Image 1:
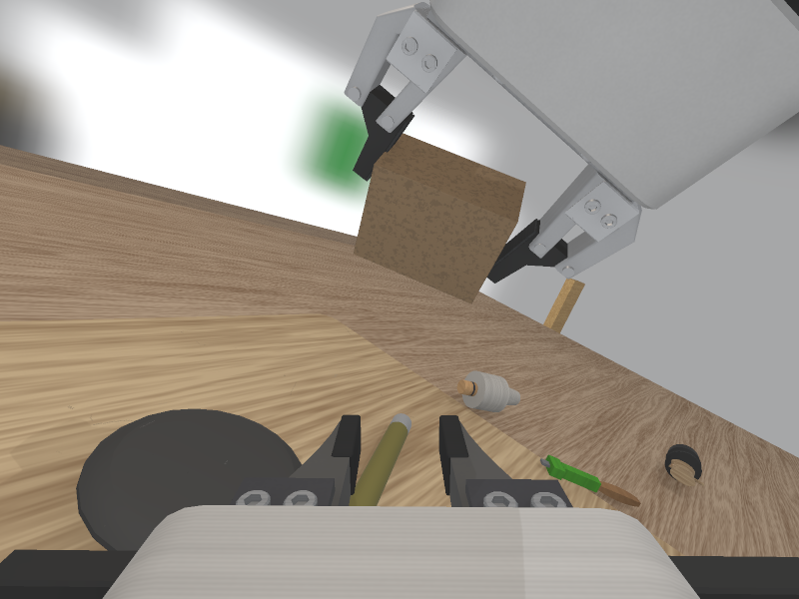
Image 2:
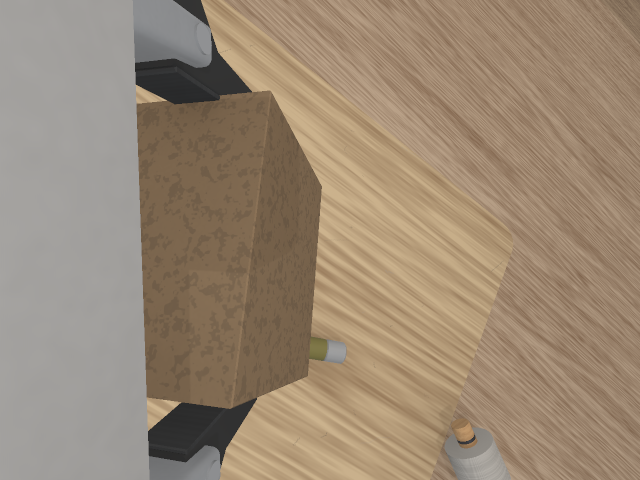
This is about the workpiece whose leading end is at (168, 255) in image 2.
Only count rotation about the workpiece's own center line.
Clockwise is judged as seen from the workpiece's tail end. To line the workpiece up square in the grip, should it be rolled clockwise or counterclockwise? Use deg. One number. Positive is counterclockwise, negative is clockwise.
+19.0
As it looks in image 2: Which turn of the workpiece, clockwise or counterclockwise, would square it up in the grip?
counterclockwise
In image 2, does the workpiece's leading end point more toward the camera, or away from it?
away
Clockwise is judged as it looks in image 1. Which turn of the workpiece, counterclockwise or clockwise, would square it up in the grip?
clockwise
